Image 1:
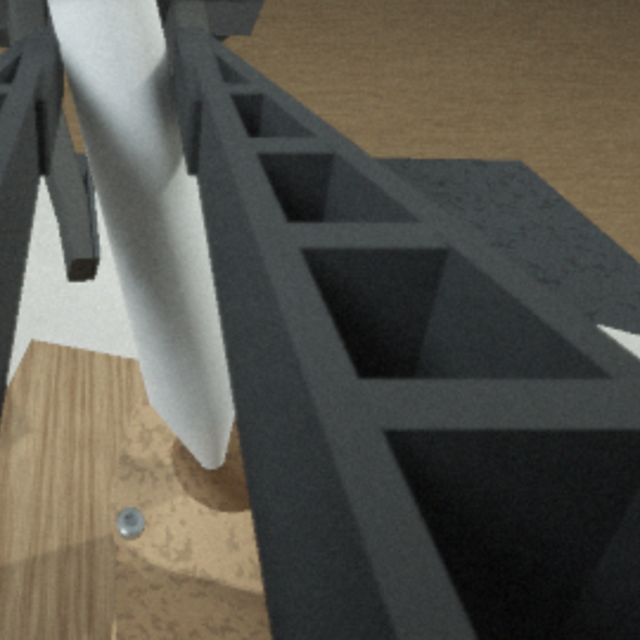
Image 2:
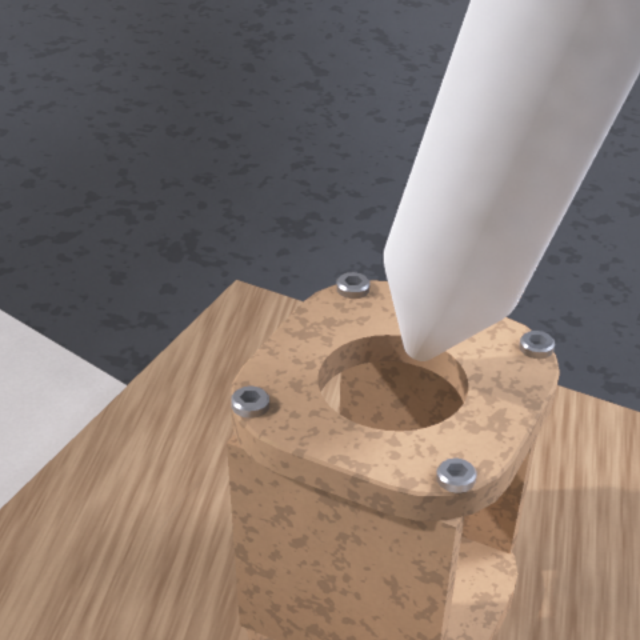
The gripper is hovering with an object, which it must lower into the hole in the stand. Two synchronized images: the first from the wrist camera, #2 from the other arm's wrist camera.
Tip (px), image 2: (419, 347)
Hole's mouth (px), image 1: (223, 460)
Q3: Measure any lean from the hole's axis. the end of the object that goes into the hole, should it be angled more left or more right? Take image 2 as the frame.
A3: right
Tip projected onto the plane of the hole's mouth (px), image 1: (211, 474)
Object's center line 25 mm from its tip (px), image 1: (185, 346)
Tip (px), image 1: (212, 460)
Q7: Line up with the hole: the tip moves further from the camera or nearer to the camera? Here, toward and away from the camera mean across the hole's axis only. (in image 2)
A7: Nearer
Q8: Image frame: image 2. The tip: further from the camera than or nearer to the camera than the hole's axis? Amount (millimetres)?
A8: 2.8 mm further
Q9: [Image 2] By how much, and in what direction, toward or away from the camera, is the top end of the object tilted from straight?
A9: 14° toward the camera
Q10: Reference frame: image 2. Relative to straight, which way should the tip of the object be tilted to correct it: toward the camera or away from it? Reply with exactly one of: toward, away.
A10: toward
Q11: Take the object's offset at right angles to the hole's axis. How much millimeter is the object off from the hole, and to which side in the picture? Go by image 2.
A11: 3.3 mm to the right
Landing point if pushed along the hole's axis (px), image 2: (417, 370)
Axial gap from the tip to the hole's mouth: 4.1 mm
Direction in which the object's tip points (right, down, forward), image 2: [-0.27, 0.47, 0.84]
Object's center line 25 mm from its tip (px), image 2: (473, 225)
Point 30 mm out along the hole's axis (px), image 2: (407, 190)
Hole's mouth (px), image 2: (393, 380)
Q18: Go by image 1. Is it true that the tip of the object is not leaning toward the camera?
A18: No
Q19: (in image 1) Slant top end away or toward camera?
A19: toward
